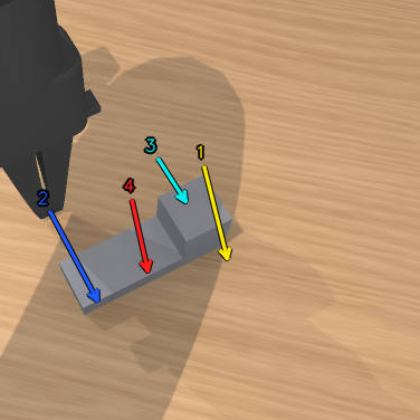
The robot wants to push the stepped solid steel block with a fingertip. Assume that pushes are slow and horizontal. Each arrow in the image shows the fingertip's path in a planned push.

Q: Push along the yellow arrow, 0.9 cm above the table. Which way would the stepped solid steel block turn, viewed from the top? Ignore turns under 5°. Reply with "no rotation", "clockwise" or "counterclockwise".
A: clockwise
